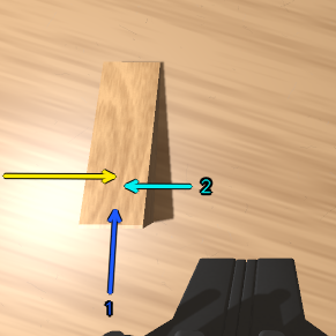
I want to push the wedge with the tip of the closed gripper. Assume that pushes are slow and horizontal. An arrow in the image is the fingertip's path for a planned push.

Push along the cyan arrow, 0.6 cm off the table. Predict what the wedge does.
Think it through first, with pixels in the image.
The push goes from [190, 186] to [127, 186].
In the image, it goes mostly left.
The center of mass is at [123, 161].
The push's line passes below the center of mass.
Pushing left, below the center of mass, turns it clockwise.
Answer: It slides, and turns clockwise by about 30° (seen from above).
